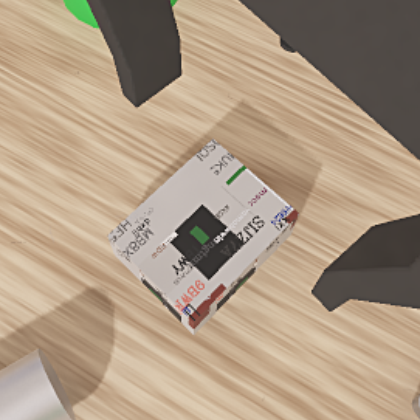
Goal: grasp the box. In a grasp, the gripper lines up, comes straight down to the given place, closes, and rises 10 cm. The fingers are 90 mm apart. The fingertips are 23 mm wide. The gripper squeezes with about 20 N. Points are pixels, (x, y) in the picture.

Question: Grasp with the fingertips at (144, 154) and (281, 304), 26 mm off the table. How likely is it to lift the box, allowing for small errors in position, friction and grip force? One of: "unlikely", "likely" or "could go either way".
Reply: could go either way
